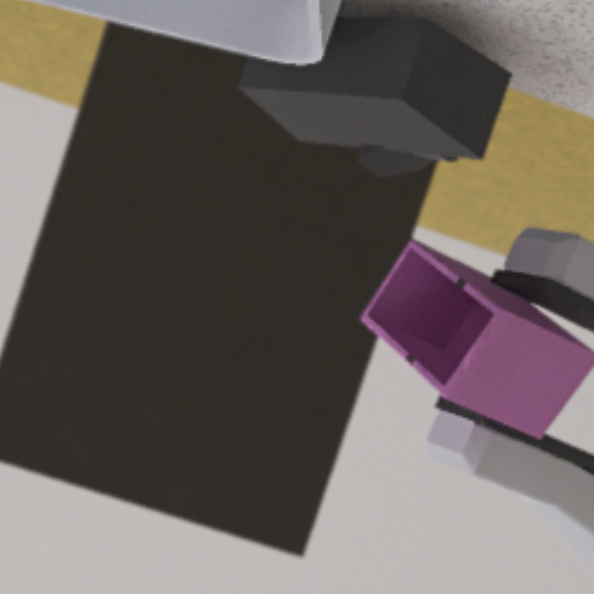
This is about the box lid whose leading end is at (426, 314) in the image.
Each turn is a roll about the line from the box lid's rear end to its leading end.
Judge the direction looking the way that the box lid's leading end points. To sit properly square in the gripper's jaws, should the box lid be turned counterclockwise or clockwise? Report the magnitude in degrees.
17 degrees clockwise
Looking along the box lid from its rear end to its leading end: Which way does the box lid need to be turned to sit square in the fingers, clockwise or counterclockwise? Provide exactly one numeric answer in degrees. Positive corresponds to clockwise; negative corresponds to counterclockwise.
17
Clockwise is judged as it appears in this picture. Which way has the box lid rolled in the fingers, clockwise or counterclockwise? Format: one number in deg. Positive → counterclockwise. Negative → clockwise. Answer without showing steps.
-17
